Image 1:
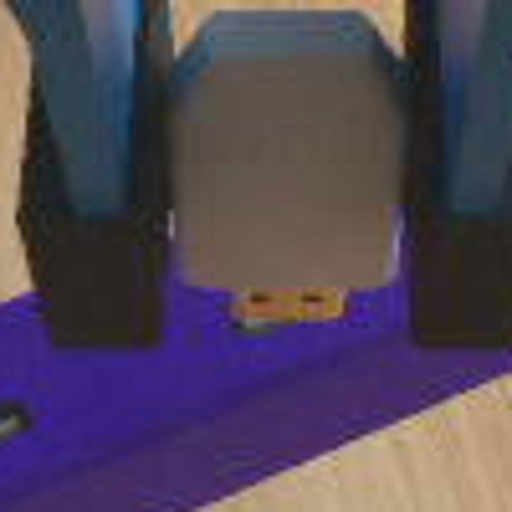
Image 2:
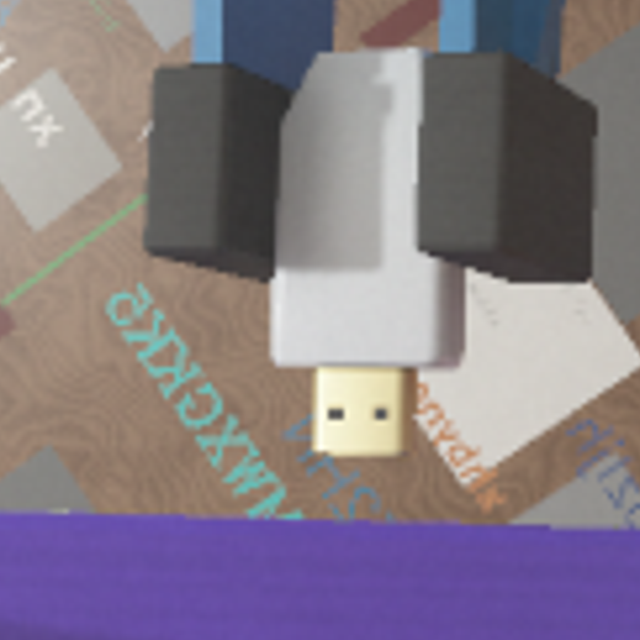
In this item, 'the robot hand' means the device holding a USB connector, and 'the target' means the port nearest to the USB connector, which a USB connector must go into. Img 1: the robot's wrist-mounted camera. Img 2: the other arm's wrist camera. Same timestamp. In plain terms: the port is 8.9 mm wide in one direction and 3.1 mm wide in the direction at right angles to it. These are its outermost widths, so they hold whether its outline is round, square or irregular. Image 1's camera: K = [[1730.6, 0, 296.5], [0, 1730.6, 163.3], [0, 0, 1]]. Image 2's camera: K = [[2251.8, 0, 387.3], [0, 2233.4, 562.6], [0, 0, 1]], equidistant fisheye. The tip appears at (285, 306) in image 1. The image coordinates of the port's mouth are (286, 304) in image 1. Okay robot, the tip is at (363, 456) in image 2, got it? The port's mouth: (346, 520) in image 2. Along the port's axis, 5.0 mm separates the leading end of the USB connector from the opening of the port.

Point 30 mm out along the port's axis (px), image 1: (288, 62)
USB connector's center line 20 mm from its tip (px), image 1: (287, 149)
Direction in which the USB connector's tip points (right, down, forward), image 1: [-0.01, 0.55, 0.83]
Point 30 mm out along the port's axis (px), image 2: (358, 131)
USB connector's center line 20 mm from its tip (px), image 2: (371, 200)
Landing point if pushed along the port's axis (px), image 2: (361, 520)
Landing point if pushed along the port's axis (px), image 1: (285, 339)

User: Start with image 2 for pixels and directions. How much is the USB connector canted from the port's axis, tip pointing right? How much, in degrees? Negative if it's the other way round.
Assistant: 0

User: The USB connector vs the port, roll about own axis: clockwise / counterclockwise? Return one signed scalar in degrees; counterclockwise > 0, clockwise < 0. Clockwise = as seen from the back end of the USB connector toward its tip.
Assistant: -25

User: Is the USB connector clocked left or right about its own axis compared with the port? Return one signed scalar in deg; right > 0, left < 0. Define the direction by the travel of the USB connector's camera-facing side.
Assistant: -25

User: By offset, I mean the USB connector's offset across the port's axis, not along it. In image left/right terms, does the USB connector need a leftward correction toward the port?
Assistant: Yes

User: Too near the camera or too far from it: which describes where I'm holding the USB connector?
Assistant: Too far from it.

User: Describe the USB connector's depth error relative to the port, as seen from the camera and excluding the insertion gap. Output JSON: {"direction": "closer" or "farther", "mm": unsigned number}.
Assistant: {"direction": "farther", "mm": 3}

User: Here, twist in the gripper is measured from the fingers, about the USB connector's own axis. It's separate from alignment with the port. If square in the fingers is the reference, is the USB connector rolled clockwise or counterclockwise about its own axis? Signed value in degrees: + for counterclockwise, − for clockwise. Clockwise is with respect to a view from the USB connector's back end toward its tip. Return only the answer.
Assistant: 0
